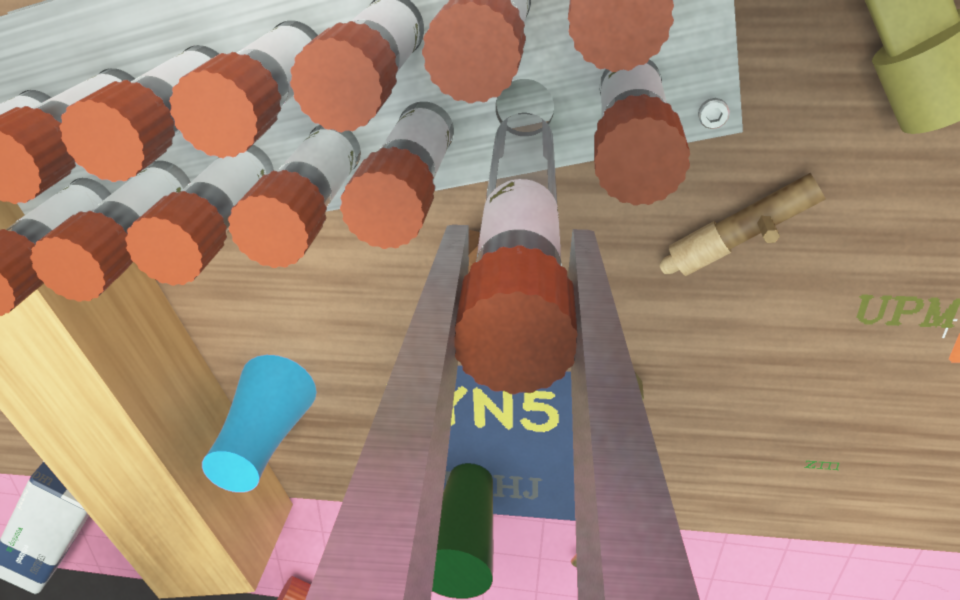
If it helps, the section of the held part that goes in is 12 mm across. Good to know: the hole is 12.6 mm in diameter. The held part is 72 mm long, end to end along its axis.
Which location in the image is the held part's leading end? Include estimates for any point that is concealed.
(524, 140)
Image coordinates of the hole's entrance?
(524, 108)
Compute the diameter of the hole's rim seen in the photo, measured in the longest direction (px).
59
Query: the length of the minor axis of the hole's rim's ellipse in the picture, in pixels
57
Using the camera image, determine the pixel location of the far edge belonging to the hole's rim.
(518, 135)
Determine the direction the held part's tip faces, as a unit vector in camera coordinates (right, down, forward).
[0.07, -0.53, 0.85]
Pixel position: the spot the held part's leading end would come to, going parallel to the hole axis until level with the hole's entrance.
(527, 123)
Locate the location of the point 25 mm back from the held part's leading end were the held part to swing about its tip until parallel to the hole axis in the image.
(512, 192)
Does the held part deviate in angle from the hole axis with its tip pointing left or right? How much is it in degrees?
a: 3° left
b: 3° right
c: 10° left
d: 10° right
a
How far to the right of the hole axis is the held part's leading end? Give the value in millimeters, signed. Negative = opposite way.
1.3
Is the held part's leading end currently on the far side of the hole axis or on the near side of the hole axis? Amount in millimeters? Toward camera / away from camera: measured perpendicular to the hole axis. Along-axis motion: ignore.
3.1 mm to the far side
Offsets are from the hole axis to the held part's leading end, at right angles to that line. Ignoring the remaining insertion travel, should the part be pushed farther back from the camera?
No.
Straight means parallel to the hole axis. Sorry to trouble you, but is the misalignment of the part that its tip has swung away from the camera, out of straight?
Yes
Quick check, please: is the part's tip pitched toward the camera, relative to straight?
No
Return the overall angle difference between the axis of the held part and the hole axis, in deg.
4
